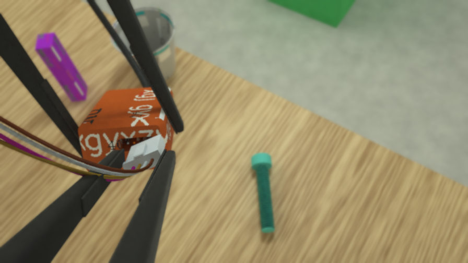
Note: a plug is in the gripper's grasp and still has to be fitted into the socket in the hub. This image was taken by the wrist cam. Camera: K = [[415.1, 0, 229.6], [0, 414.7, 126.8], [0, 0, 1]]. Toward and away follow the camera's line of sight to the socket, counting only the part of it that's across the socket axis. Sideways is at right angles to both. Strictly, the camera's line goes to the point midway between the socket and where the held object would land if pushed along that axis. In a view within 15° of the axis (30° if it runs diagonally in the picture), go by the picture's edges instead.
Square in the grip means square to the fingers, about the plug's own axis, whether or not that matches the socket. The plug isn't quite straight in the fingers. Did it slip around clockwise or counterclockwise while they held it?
It slipped around counterclockwise, 23 degrees.
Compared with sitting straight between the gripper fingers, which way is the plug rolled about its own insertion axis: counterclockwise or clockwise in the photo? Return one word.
counterclockwise
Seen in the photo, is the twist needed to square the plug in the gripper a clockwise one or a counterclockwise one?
It's a clockwise twist.
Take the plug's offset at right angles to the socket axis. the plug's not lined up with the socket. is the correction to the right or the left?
to the left
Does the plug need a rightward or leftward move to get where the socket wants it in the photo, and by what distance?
Leftward, 5 mm
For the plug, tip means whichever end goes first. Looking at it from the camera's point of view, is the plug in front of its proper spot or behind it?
front
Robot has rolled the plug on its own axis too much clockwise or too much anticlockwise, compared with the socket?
anticlockwise
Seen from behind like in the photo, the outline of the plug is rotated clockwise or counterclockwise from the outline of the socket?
counterclockwise
